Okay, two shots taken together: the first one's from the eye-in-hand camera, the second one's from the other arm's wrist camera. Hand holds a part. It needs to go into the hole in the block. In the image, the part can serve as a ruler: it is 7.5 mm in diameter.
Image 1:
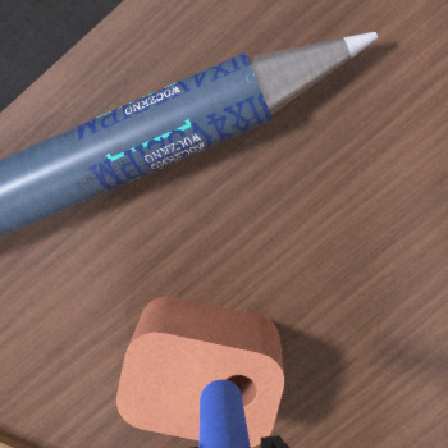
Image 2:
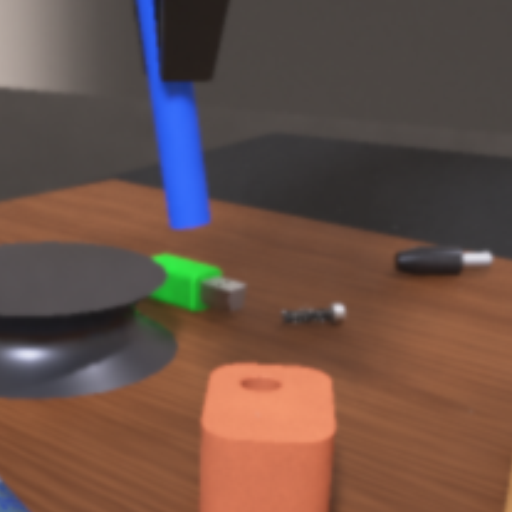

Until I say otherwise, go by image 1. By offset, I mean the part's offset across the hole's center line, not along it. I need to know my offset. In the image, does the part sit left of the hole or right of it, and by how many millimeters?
Left of it, 3.4 mm
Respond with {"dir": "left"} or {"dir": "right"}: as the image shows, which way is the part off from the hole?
{"dir": "left"}
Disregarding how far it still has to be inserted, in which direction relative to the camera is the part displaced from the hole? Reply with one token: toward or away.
toward
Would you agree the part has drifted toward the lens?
Yes
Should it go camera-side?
No.
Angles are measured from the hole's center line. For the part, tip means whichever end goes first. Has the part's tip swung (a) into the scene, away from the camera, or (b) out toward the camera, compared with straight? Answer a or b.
a
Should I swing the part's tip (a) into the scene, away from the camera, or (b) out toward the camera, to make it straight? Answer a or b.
b
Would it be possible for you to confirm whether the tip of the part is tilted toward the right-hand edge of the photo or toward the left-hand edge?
It is tilted toward the left-hand edge.
